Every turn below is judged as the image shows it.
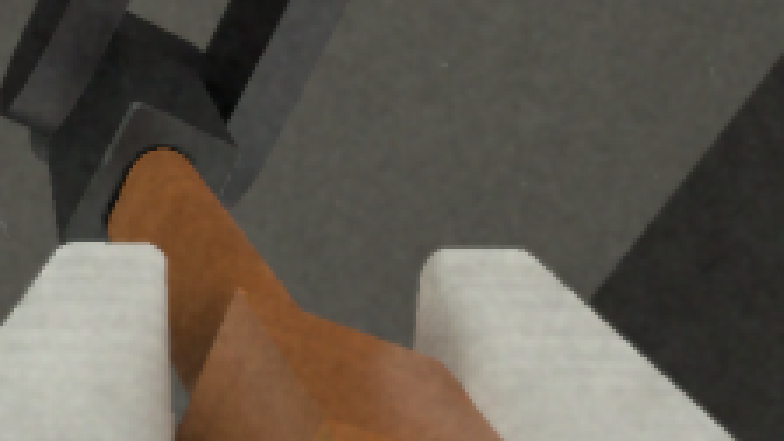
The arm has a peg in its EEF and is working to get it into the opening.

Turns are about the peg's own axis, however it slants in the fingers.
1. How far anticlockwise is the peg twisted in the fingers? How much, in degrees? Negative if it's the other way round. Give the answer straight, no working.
-23
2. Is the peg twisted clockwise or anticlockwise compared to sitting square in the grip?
clockwise
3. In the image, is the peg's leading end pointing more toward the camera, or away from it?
away
